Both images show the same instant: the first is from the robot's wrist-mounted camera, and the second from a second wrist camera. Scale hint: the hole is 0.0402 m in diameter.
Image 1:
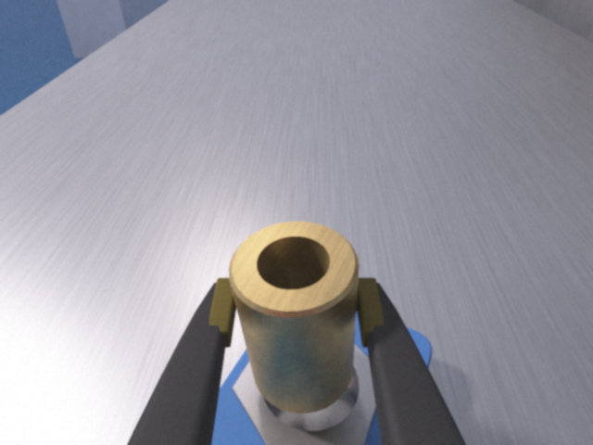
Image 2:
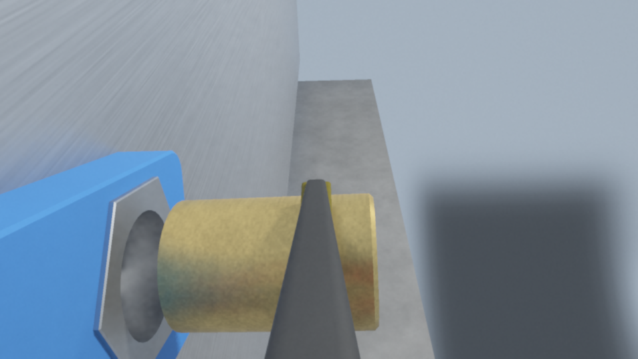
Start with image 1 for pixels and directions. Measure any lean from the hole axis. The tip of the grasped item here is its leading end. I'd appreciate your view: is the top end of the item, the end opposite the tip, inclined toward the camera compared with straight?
Yes
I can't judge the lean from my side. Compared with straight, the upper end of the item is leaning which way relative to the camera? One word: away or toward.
toward
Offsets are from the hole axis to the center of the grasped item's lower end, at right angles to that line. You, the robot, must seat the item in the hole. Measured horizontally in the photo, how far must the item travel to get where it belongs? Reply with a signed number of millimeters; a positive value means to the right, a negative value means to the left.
+3.2 mm
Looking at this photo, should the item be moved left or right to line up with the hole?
It should be moved right.
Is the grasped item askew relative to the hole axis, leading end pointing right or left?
Right
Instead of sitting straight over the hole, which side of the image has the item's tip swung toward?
Right
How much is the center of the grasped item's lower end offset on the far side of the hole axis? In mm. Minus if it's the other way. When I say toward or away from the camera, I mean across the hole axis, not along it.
0.7
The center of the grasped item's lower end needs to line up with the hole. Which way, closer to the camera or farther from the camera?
Closer
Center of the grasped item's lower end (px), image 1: [302, 363]
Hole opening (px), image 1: [310, 381]
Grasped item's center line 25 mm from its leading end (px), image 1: [299, 325]
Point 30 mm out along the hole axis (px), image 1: [311, 336]
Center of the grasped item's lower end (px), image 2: [185, 264]
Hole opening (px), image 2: [149, 274]
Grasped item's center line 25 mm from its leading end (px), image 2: [265, 262]
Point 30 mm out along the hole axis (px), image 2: [245, 272]
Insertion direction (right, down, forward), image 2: [-1.00, 0.02, 0.02]
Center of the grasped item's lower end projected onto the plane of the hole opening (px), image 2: [147, 265]
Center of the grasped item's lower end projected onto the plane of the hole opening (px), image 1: [302, 379]
